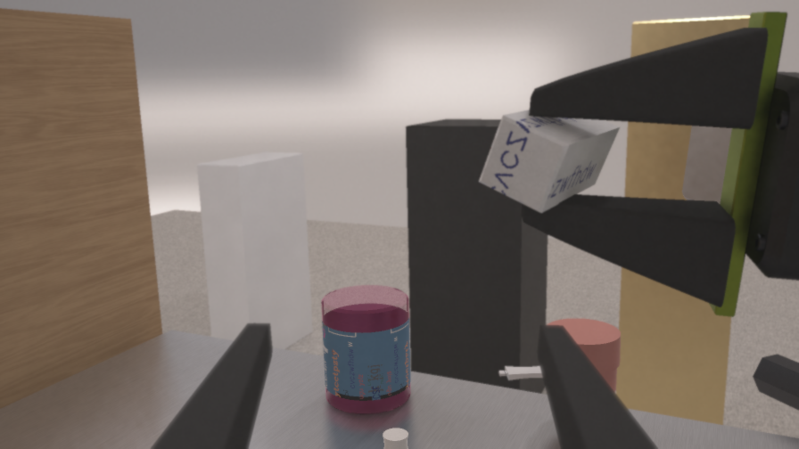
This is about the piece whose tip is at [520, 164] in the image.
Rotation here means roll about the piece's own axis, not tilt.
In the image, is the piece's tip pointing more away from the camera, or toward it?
toward
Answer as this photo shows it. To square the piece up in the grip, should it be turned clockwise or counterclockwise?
counterclockwise
